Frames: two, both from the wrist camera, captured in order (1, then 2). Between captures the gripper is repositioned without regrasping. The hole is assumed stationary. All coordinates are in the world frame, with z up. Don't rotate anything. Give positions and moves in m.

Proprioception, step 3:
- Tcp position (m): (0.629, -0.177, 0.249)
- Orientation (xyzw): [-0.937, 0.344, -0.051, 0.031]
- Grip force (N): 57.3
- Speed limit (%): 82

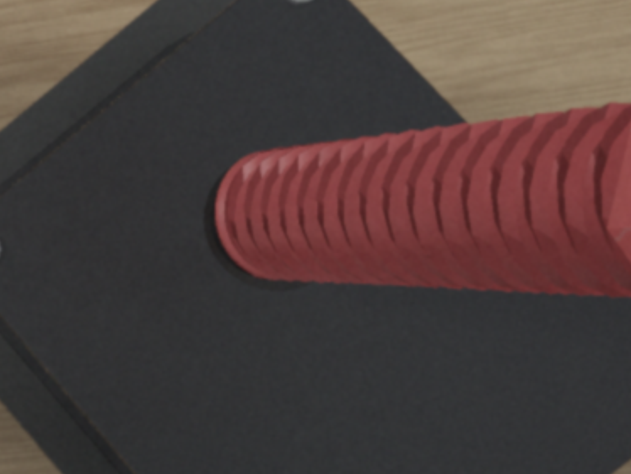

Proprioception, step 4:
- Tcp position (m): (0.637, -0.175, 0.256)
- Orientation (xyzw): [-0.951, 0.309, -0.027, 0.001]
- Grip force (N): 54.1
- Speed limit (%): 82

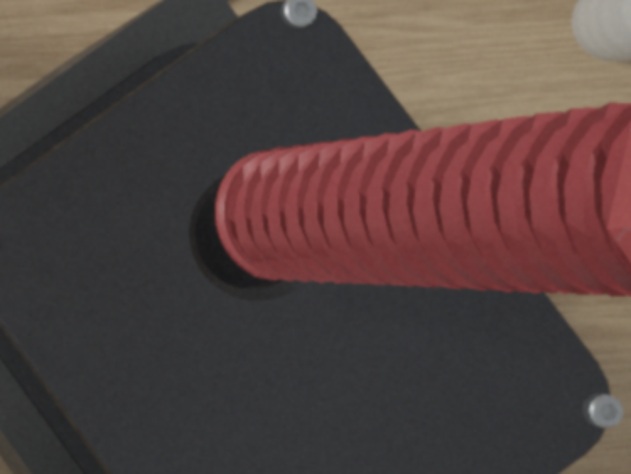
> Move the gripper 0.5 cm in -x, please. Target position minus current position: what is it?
(-0.005, 0.000, 0.000)
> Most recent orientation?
[-0.951, 0.309, -0.027, 0.001]
